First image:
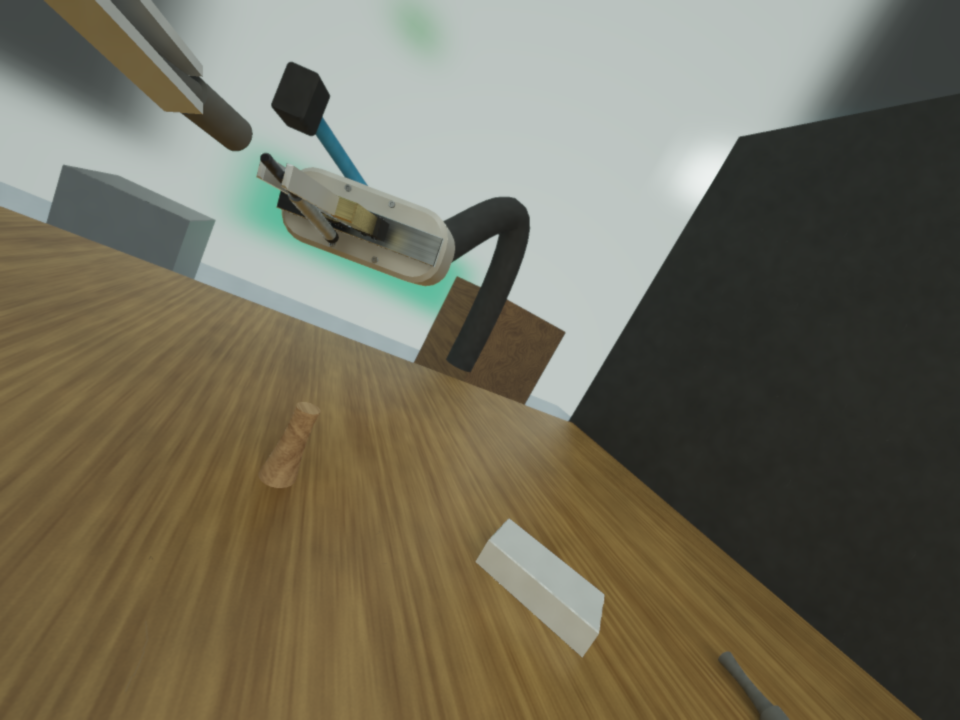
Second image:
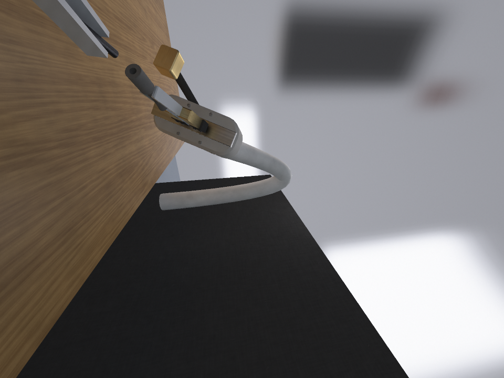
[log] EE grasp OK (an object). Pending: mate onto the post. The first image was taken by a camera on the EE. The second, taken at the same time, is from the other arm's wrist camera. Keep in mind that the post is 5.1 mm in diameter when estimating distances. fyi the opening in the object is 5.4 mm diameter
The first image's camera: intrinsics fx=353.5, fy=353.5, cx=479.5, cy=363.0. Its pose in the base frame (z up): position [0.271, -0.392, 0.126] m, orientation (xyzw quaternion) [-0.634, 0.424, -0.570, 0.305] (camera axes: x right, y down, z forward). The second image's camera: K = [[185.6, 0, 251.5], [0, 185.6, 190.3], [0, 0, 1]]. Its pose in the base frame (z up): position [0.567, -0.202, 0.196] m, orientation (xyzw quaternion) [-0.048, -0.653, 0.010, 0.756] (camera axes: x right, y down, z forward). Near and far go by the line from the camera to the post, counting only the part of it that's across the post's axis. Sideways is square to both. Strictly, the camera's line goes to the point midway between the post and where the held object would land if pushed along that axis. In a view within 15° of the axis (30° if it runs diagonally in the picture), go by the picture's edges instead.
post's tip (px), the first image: x=265, y=157
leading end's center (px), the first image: x=237, y=135
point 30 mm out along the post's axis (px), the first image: x=220, y=104
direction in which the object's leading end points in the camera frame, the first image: [0.08, 0.01, 1.00]
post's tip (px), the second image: x=116, y=54
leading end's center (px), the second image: x=132, y=70
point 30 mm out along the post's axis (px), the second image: x=146, y=79
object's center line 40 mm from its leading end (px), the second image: x=159, y=102
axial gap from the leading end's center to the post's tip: 19.9 mm
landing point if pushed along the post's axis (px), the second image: x=110, y=53
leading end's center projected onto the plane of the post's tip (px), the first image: x=264, y=166

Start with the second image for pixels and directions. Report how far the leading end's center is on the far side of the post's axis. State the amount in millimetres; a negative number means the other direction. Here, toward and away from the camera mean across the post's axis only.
3.5

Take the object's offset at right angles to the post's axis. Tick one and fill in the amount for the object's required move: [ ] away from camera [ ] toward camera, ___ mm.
Toward camera, 3.5 mm

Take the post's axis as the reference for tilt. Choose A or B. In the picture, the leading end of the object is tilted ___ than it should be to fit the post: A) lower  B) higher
B

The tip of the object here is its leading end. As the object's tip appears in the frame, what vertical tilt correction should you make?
Tip tilted down
